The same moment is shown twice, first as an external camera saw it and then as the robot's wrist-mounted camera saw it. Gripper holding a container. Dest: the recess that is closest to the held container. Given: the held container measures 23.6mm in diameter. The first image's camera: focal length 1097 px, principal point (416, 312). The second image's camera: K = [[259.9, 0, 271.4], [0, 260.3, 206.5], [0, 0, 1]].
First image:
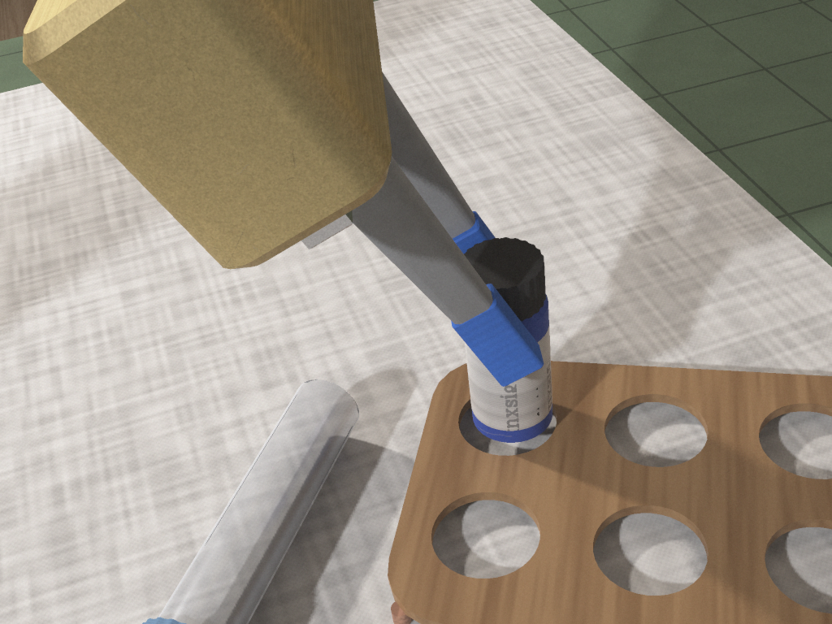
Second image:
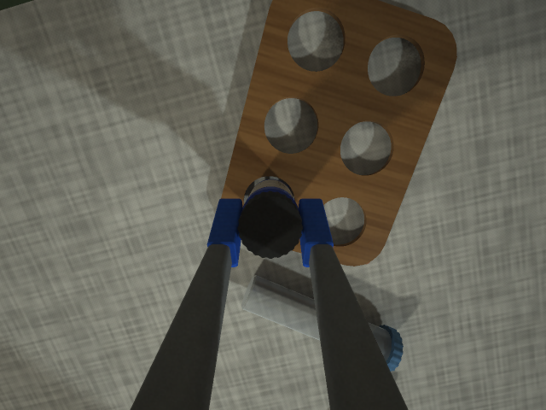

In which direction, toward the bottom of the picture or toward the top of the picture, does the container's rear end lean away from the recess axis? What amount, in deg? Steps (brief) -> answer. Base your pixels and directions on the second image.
Leading end at (271, 199)
50 mm back along its center line: (270, 222)
If it were straight, that would be at (270, 222)
The difference has a component of 0.0 px toward the top of the picture
At about 2.6 px/mm, that's 0.0 / 2.6 = 0.0 mm
Its rear end leans asin(0.0 / 50) = 0° that way
Answer: 0 deg
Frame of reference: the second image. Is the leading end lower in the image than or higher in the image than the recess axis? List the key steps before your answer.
Leading end at (271, 199), recess at (269, 202)
Gap along the axis ≈ 1.2 mm
Pushed straight in, it lands at (271, 199)
Its miss has a component of 2.7 px toward the top of the picture
Scale that way ≈ 1.74 px/mm
Offset = 2.7 / 1.74 = 1.6 mm
Answer: Higher
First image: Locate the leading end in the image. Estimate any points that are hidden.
(512, 418)
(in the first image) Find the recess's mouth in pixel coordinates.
(507, 419)
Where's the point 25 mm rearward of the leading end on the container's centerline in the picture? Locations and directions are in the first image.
(508, 355)
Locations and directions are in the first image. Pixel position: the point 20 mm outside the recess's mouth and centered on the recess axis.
(503, 369)
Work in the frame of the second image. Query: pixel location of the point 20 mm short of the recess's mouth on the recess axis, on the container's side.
(268, 209)
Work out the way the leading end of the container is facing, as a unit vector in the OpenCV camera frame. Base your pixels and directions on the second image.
[0.00, -0.20, 0.98]
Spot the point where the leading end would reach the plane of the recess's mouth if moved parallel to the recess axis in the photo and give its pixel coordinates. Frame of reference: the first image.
(513, 421)
